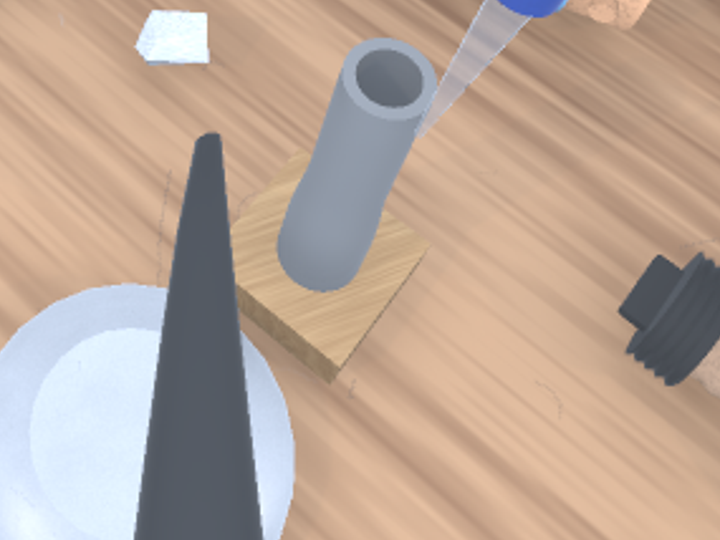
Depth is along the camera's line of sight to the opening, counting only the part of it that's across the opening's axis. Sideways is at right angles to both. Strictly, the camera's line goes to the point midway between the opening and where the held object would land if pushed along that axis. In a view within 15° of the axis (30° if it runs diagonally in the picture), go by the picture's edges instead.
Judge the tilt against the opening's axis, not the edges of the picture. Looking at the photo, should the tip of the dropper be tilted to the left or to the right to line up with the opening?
To the right.
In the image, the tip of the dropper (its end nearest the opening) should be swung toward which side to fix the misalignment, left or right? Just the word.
right
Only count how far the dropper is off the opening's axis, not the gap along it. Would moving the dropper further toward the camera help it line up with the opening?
No
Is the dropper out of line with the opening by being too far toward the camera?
Yes
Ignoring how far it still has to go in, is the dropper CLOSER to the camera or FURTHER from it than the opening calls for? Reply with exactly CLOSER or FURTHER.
CLOSER
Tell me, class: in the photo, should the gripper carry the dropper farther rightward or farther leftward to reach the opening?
It should carry it farther leftward.
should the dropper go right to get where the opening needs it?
no
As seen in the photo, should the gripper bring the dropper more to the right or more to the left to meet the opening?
It should bring it more to the left.
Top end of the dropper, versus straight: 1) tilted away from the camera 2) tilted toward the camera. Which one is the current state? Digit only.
1
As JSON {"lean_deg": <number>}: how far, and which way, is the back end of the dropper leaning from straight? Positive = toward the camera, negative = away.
{"lean_deg": -10}
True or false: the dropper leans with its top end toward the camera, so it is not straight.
False
